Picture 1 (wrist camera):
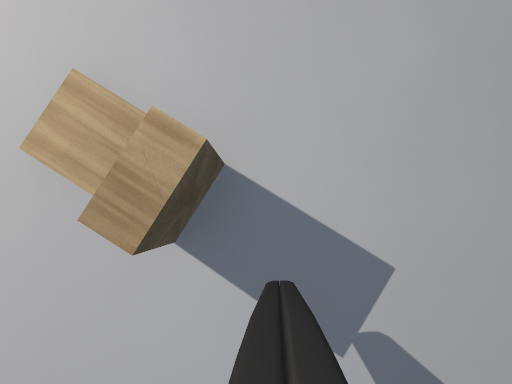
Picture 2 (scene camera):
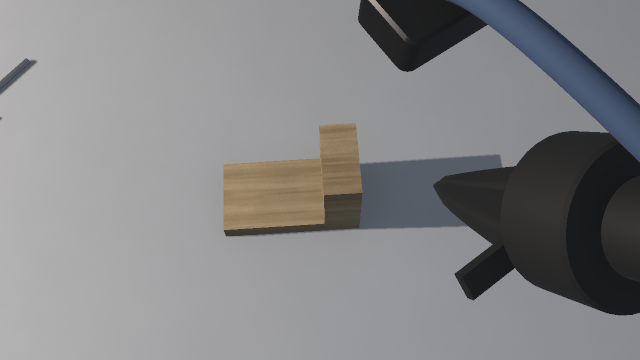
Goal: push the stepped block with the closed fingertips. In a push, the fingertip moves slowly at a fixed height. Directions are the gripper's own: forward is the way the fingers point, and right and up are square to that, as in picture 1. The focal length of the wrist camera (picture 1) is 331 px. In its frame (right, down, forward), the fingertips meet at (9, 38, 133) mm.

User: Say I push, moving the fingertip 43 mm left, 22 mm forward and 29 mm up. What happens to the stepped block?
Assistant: It slides along with almost no turn.

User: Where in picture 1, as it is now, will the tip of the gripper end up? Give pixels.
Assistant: (171, 198)

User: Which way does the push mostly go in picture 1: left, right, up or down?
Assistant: left

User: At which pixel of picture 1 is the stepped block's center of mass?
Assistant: (141, 169)

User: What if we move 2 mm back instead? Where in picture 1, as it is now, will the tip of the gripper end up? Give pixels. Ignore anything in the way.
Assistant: (279, 290)

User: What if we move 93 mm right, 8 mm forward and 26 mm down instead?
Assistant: (480, 306)
